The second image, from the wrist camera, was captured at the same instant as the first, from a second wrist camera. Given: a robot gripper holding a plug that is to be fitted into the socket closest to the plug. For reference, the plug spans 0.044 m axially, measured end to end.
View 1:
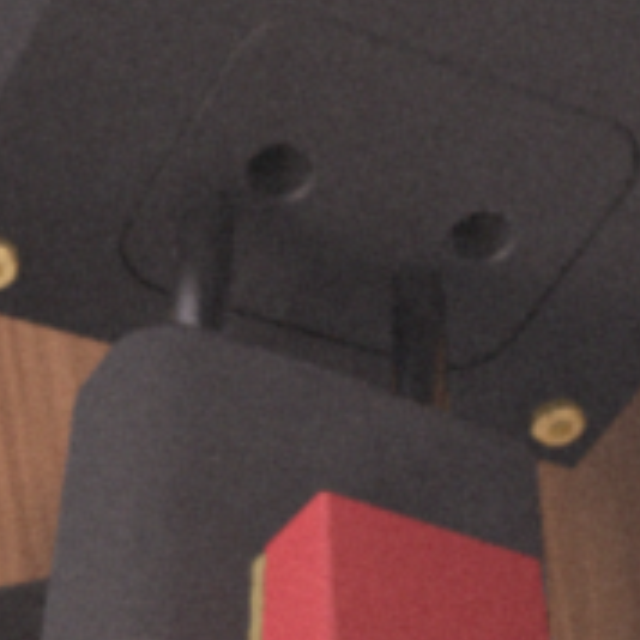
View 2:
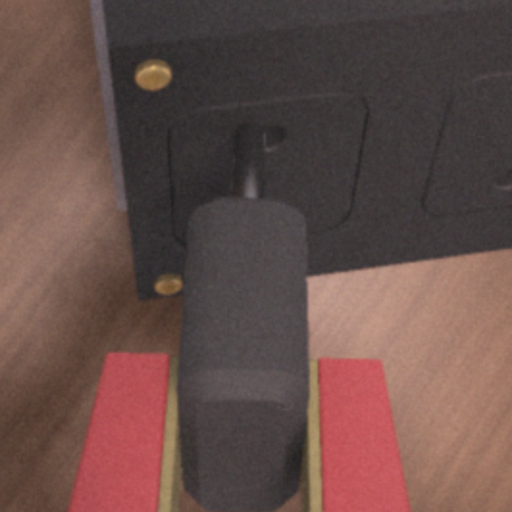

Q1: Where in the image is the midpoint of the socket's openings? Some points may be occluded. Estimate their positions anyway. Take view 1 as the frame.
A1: (382, 207)

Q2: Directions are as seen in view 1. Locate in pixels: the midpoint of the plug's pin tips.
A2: (315, 241)

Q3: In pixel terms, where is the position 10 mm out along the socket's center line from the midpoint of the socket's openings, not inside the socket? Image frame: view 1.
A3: (404, 292)

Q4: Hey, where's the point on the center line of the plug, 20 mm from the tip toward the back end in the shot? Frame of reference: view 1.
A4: (309, 453)

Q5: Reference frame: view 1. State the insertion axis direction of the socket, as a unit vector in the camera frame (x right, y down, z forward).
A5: [-0.15, -0.60, 0.78]

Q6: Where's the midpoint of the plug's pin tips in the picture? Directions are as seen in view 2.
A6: (248, 174)

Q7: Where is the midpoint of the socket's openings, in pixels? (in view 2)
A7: (266, 176)

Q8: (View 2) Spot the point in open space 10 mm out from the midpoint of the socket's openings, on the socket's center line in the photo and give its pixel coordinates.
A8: (278, 230)

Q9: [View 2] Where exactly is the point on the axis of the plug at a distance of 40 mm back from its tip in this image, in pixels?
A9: (242, 426)

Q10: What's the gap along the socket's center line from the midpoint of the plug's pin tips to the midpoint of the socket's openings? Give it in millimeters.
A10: 2.6 mm

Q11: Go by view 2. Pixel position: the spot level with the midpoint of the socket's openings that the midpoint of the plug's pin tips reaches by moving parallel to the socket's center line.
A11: (245, 160)

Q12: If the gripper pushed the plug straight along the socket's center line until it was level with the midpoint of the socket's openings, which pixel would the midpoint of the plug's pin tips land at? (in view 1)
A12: (310, 219)

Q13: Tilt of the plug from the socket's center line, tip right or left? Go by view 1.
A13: right

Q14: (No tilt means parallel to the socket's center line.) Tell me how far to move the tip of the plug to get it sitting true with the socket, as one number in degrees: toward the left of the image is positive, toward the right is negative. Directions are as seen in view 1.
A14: 10°

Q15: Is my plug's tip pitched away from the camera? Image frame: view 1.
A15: No.

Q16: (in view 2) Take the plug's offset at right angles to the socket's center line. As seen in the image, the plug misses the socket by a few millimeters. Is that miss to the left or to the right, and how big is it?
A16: To the left, 2.5 mm

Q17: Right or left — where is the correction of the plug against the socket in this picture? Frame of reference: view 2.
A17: Right

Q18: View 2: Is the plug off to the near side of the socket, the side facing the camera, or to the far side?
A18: near

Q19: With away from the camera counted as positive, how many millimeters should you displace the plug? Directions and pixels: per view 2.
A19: 5.3 mm
